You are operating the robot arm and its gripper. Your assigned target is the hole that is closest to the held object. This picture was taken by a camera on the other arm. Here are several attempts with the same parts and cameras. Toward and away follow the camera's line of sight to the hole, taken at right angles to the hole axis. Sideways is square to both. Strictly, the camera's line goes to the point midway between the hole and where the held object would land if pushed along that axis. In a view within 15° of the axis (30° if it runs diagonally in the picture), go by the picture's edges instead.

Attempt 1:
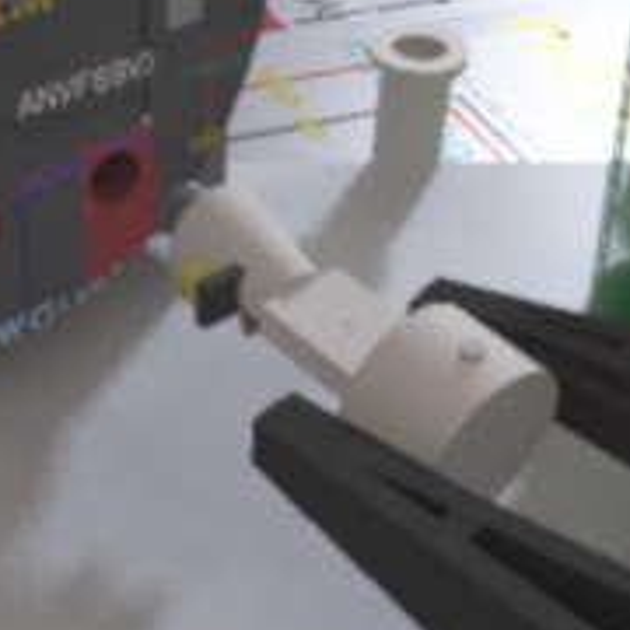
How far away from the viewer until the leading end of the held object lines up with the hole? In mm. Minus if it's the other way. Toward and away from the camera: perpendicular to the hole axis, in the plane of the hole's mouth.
-2.0
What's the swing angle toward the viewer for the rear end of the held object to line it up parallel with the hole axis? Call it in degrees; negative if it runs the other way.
2
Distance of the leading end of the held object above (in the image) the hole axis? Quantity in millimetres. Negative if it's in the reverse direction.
2.0

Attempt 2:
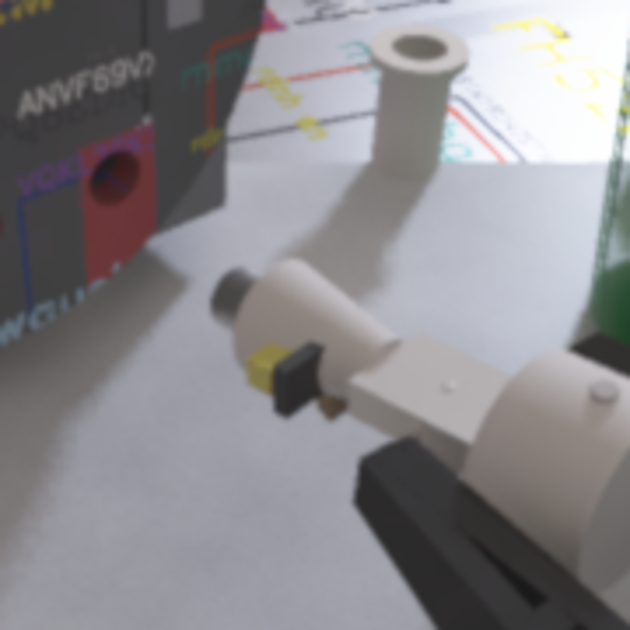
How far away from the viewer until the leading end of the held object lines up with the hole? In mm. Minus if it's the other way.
1.6
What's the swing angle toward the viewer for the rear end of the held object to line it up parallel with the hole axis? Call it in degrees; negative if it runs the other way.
0
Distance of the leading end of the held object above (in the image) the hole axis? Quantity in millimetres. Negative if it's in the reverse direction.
-2.7

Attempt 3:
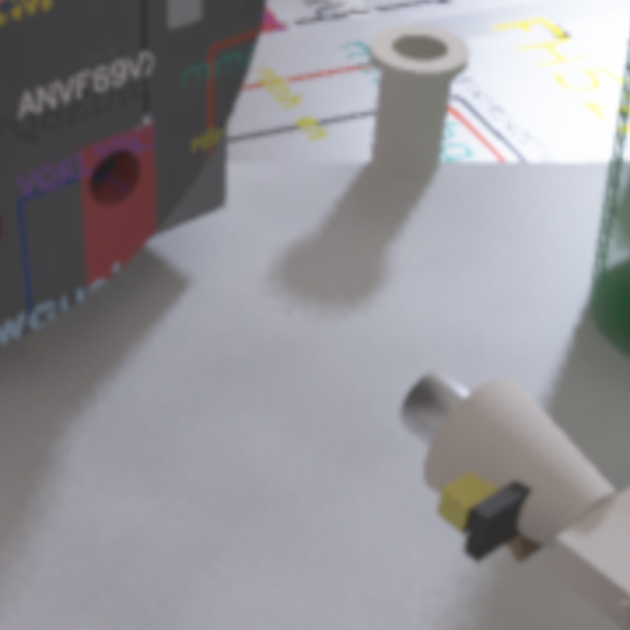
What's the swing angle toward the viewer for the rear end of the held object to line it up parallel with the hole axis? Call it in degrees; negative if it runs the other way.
0
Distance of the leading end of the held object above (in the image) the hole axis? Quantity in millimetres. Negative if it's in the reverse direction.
1.4

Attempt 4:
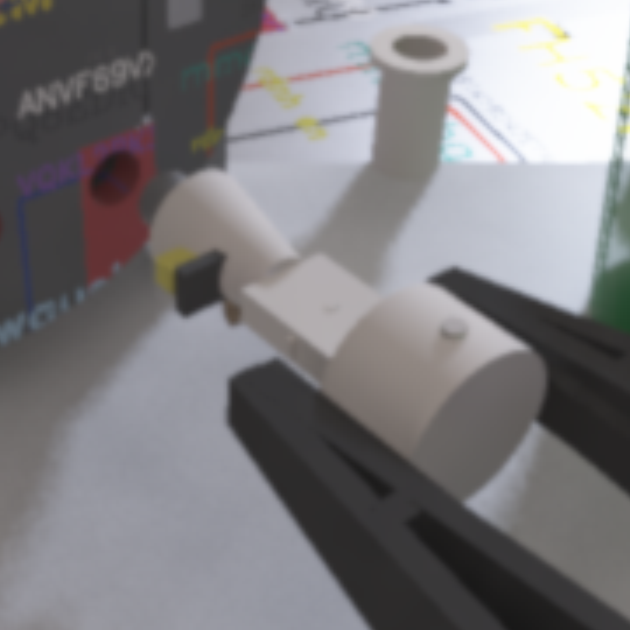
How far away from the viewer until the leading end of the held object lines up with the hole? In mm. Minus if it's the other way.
2.0
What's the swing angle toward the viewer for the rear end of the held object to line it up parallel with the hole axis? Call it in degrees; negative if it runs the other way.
0
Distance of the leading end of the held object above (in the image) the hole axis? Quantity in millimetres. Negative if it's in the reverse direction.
1.7
